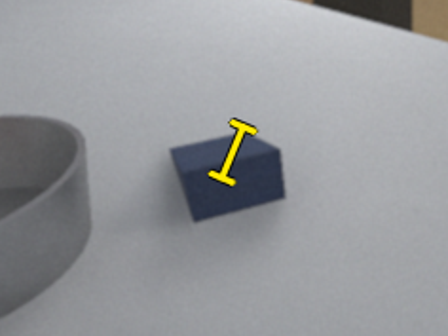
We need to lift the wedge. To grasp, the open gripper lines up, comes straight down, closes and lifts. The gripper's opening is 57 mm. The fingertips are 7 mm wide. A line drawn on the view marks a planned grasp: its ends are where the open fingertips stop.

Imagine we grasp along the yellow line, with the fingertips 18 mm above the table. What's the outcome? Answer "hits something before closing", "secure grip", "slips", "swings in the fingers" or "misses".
hits something before closing
